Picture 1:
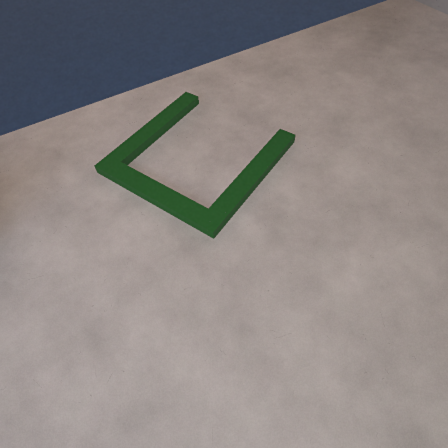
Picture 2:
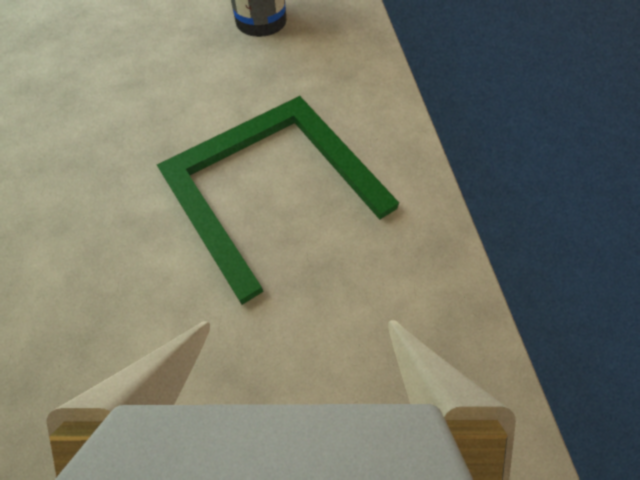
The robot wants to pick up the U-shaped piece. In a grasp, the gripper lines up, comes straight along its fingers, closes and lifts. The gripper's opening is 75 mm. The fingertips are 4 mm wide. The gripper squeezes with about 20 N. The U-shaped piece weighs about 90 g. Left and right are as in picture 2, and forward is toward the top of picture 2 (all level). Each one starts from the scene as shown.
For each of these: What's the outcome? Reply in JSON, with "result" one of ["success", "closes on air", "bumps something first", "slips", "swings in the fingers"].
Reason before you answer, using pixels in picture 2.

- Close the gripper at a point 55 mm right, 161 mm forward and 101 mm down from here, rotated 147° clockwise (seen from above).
Open fingertips: (338, 189) and (409, 150)
Their height above the table: 37 mm
Way in: clear.
Between the pads: nothing. They close 32 mm short of it.
Answer: {"result": "closes on air"}

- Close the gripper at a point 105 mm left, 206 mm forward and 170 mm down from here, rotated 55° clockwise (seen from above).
Open fingertips: (197, 155) and (230, 201)
Their height above the table: -32 mm
Way in: a finger hits the U-shaped piece at (184, 196).
Answer: {"result": "bumps something first"}

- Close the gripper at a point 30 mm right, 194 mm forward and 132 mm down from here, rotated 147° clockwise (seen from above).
Open fingertips: (310, 180) and (375, 145)
Their height above the table: 6 mm
Way in: clear.
The fingers overlap it by 8 mm from their tips.
Width at the pads: 19 mm
Once gripped, the pads press on it head-on.
Weight: about 90 g
Center of mass: (264, 172)
The pads can hold that.
Answer: {"result": "success"}

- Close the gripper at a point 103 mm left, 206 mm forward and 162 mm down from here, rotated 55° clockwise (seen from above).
Open fingertips: (197, 149) and (231, 196)
Their height above the table: -23 mm
Way in: a finger hits the U-shaped piece at (193, 192).
Answer: {"result": "bumps something first"}

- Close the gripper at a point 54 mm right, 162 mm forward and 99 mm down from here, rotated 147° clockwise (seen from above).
Open fingertips: (338, 187) and (409, 148)
Their height above the table: 39 mm
Way in: clear.
Between the pads: nothing. They close 35 mm short of it.
Answer: {"result": "closes on air"}

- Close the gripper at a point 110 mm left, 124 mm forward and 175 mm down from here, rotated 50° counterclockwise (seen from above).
Open fingertips: (168, 276) and (226, 223)
Their height above the table: -37 mm
Way in: a finger hits the table at (178, 283).
Answer: {"result": "bumps something first"}
